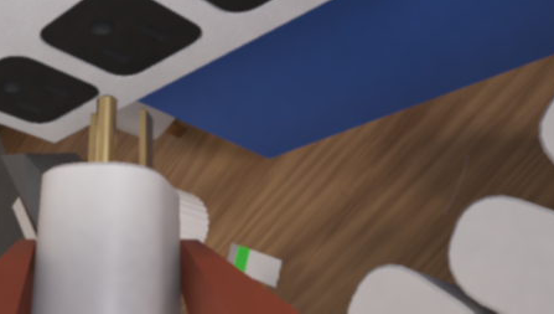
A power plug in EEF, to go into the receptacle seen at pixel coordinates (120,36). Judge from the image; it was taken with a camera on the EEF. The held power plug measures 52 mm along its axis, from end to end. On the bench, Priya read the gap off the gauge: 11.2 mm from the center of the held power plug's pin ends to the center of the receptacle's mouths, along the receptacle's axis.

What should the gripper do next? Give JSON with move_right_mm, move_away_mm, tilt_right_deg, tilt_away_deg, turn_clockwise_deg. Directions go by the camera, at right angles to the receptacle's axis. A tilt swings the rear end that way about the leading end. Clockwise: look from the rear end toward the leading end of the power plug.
{"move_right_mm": 1.9, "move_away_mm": -13.9, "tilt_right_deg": 4, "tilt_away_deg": -6, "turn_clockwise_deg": -29}
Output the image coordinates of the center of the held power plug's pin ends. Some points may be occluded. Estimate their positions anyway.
(115, 107)
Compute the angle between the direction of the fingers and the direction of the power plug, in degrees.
60°
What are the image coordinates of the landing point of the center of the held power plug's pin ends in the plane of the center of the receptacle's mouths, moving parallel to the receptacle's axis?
(113, 67)
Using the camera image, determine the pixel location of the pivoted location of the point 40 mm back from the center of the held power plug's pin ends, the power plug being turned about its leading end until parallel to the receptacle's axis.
(120, 282)
